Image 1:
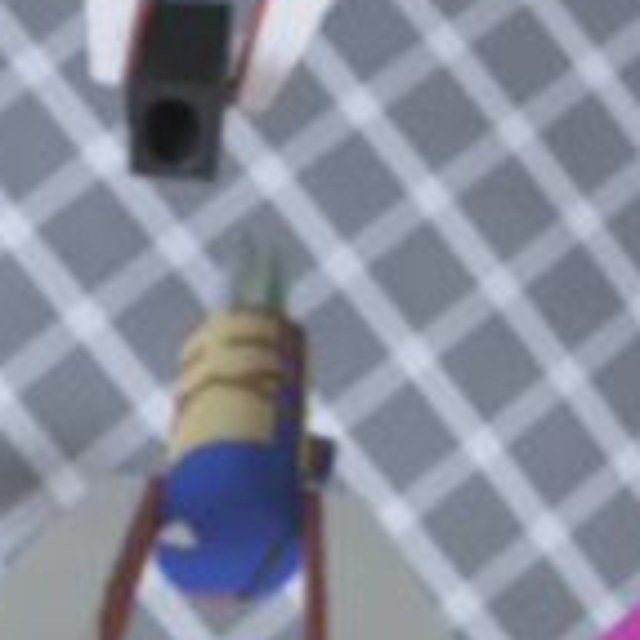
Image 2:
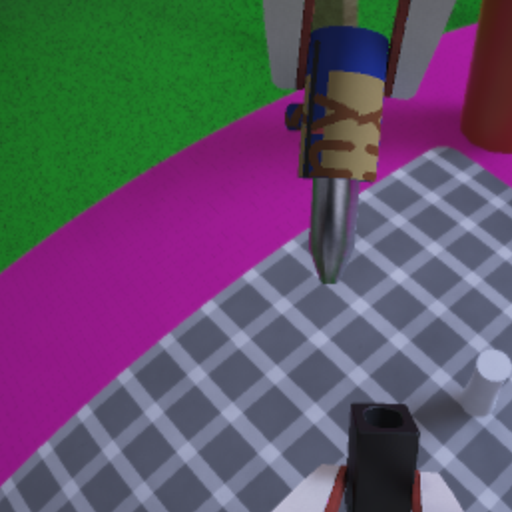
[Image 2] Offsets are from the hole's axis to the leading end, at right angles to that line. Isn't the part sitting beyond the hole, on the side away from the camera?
No
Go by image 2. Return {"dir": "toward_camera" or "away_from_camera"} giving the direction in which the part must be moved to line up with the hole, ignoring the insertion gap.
{"dir": "away_from_camera"}
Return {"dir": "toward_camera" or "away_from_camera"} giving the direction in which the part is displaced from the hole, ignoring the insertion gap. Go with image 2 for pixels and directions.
{"dir": "toward_camera"}
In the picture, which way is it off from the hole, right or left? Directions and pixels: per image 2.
left
